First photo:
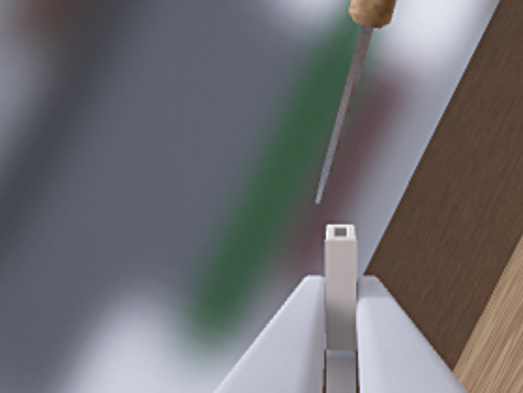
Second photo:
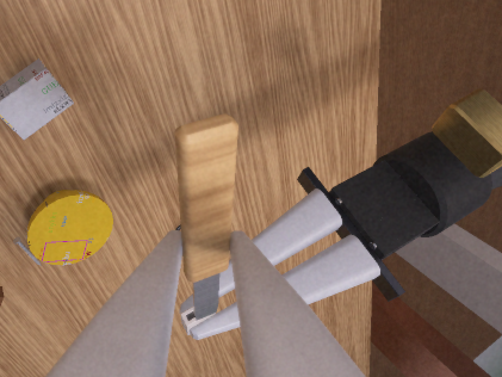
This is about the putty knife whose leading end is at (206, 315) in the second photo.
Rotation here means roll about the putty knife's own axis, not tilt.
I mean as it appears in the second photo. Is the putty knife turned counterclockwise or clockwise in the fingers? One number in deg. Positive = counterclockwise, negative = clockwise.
23.4
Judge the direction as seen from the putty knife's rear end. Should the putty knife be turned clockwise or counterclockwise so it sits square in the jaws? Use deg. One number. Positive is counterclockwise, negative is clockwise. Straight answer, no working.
-23.4
